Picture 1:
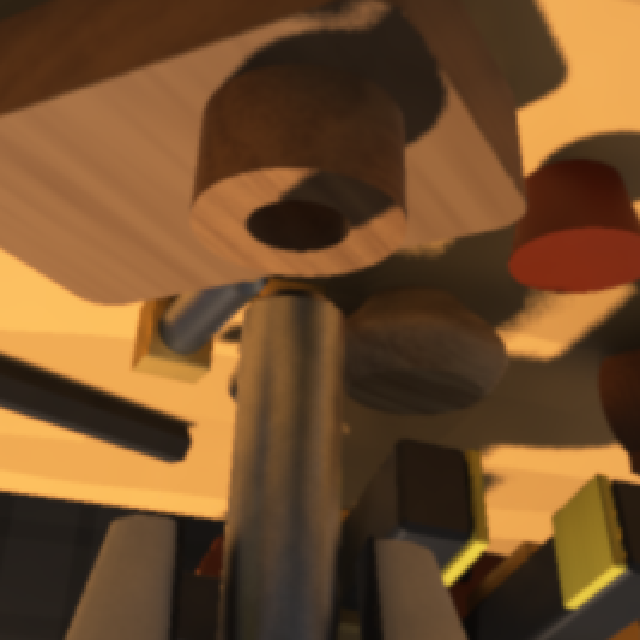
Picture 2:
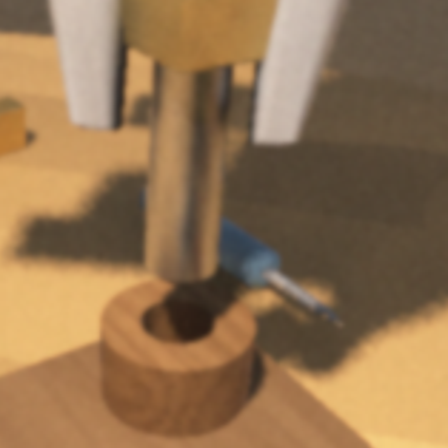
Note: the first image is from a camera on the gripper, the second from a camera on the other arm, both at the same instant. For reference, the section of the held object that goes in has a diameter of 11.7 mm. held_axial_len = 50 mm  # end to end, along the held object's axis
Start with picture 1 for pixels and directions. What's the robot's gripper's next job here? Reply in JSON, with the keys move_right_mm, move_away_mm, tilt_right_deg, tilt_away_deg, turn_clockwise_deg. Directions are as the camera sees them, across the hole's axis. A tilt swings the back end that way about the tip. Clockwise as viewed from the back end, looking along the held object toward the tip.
{"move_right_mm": 0.0, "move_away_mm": 0.1, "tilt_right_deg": 0, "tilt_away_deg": 0, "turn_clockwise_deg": 0}
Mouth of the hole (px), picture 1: x=297, y=227
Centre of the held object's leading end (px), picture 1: x=294, y=302
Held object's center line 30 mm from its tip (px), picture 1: x=280, y=585
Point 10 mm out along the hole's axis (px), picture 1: x=294, y=302
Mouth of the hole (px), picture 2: x=178, y=321
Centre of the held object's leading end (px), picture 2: x=180, y=271
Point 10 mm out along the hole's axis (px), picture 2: x=180, y=272
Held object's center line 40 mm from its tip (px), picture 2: x=195, y=38
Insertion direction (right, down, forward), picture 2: [-0.08, 0.77, 0.63]
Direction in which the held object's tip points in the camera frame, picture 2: [-0.07, 0.77, 0.64]
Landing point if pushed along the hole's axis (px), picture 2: x=178, y=321
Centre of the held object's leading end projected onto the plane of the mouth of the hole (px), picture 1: x=297, y=227
